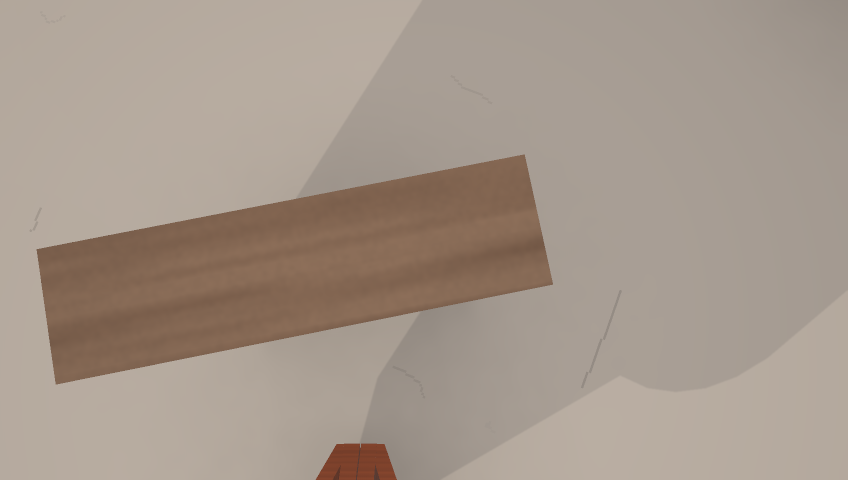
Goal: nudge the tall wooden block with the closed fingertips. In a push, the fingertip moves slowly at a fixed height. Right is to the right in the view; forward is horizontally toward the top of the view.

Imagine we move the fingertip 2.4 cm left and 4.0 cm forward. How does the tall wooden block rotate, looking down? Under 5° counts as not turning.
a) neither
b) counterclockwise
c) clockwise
c
